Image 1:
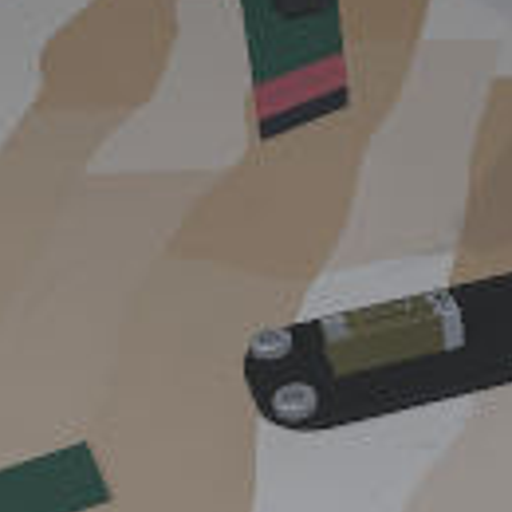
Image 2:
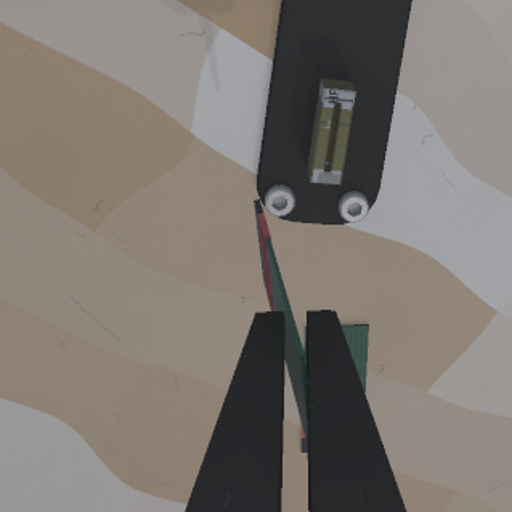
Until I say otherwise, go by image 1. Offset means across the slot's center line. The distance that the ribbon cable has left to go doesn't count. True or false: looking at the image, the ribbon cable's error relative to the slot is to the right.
False
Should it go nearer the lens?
Yes
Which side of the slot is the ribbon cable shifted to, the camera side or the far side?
The far side, 12.1 mm.
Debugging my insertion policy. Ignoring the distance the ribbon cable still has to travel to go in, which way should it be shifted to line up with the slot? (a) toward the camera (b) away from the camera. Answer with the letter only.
a
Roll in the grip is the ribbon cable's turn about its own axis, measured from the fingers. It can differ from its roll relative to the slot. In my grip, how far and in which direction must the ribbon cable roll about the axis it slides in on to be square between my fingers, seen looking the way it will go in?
5° clockwise
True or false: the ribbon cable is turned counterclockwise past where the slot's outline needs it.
True
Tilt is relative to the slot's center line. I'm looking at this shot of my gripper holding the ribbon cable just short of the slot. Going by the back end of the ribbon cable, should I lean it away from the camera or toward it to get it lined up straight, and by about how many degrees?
Away from the camera, 10°
